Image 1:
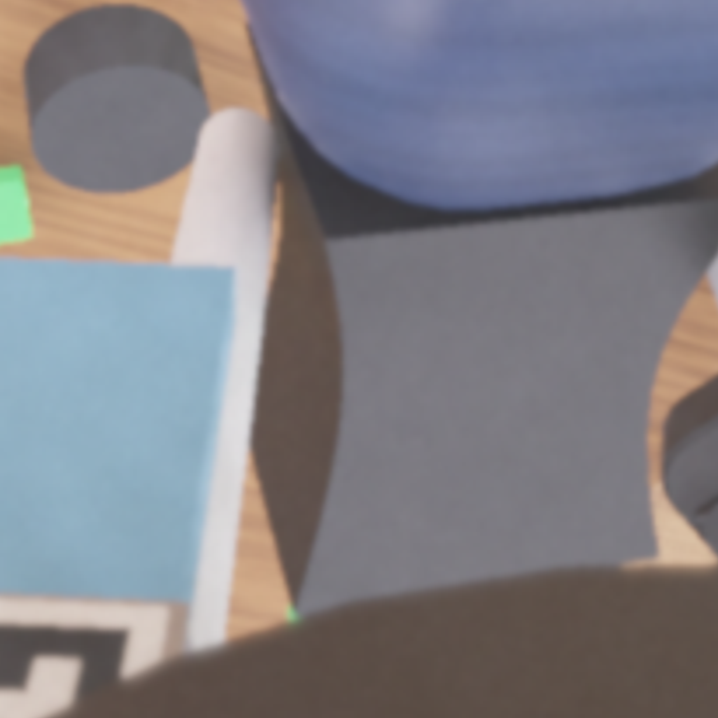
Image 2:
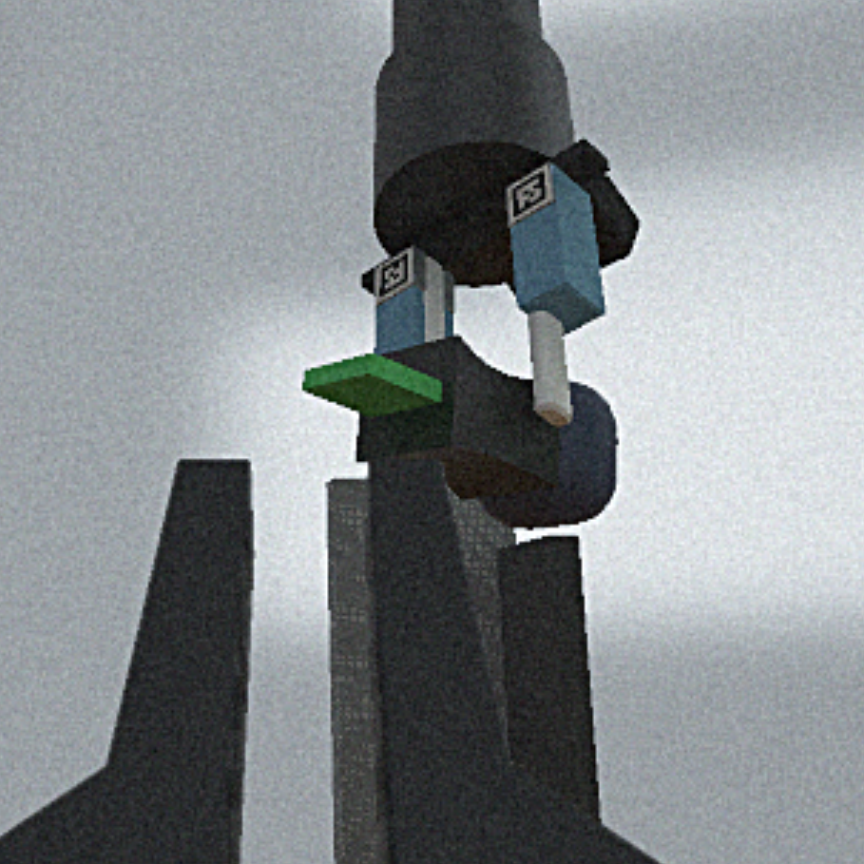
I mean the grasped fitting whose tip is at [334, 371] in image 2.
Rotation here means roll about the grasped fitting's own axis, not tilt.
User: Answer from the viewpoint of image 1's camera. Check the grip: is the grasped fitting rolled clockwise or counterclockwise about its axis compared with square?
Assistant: counterclockwise
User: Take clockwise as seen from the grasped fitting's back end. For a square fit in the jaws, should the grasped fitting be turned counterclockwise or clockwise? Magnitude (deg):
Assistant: clockwise, 16°
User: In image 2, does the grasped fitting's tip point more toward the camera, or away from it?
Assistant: toward
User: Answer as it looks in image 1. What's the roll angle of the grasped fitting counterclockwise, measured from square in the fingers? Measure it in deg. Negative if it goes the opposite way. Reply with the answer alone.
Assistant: 16
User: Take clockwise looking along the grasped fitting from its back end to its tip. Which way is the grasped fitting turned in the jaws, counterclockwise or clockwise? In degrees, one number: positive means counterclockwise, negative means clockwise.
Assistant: 16
